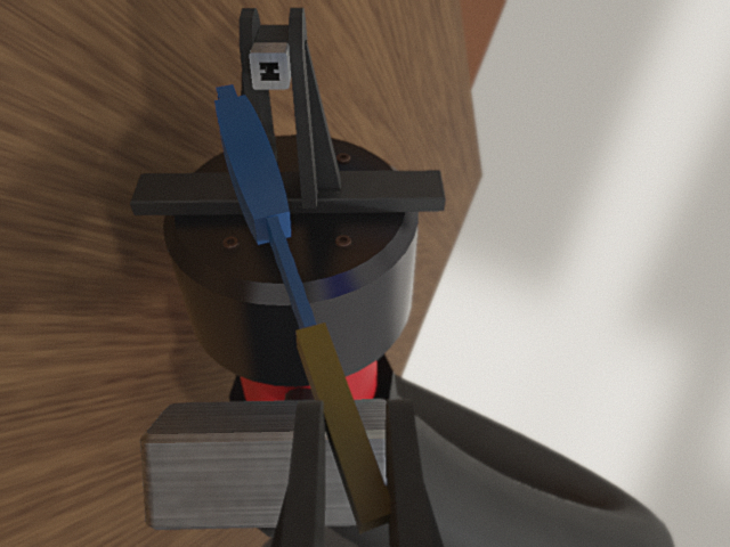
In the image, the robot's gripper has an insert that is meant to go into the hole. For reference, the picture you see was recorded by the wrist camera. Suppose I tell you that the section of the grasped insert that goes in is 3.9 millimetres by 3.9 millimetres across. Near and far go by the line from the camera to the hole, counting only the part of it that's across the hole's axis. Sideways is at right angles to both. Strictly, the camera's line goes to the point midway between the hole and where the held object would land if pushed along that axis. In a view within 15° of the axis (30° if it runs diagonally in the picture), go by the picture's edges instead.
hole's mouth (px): (269, 71)
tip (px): (225, 92)
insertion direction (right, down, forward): [-0.03, -0.62, 0.78]
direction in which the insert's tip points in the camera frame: [-0.34, -0.78, 0.53]
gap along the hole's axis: 17.0 mm
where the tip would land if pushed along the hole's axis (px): (235, 65)

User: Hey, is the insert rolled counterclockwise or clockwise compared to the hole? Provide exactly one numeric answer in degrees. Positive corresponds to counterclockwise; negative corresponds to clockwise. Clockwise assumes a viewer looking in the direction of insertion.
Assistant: 0

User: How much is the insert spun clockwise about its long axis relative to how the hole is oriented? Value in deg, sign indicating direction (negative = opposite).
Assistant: 0

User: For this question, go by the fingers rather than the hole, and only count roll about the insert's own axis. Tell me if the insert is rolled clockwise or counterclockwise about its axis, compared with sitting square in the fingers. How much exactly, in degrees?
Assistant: clockwise, 3 deg

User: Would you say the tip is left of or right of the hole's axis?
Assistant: left

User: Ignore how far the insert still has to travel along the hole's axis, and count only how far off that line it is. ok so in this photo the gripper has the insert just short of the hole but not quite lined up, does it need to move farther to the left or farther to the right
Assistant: farther to the right

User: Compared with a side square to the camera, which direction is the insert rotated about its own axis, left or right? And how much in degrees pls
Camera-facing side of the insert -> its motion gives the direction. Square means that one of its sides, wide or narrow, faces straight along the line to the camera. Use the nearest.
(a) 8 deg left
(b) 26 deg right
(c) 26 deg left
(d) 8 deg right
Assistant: d

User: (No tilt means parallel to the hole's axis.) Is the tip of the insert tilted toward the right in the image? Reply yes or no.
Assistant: no

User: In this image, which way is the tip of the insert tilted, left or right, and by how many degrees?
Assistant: Left, 24 degrees

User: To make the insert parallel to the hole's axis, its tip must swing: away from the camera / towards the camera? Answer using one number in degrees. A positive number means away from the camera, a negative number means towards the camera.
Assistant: +8

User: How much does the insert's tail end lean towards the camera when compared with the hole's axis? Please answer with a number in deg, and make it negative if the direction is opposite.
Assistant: -8
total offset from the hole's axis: 8.2 mm
